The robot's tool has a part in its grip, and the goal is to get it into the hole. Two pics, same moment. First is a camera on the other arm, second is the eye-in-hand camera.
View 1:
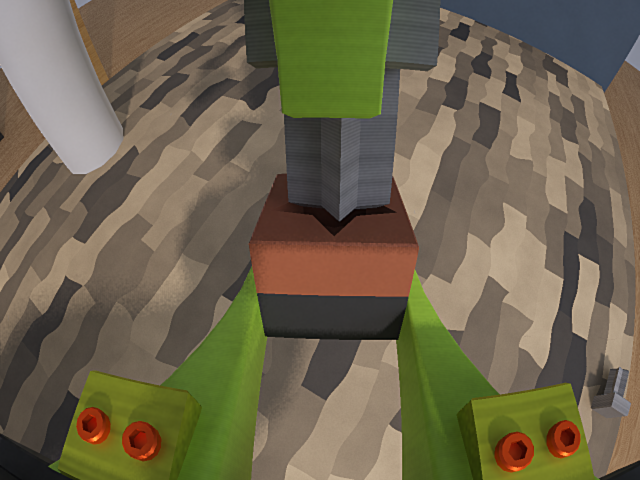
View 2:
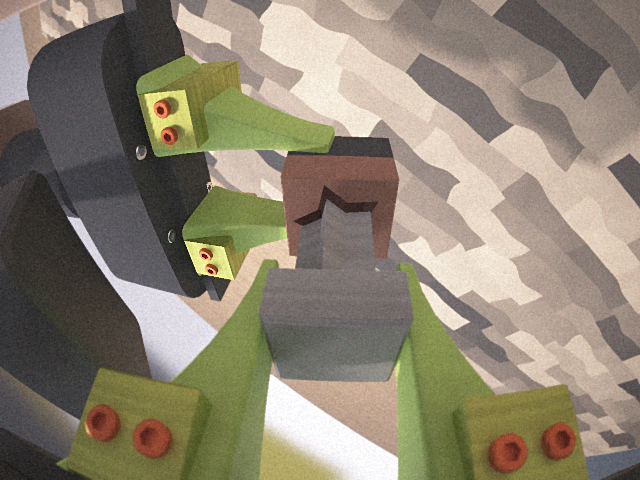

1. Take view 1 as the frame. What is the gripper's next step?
It's lined up and straight, so guide it straight in.
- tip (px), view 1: [338, 201]
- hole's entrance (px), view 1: [334, 201]
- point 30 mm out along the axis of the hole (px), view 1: [336, 39]
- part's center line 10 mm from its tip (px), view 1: [339, 151]
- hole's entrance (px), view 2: [338, 222]
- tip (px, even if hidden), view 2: [338, 225]
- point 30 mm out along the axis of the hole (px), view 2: [335, 319]
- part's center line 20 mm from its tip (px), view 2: [336, 284]
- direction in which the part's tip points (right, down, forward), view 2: [0.06, -0.68, 0.73]
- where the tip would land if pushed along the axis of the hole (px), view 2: [338, 224]
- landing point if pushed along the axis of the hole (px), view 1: [338, 201]
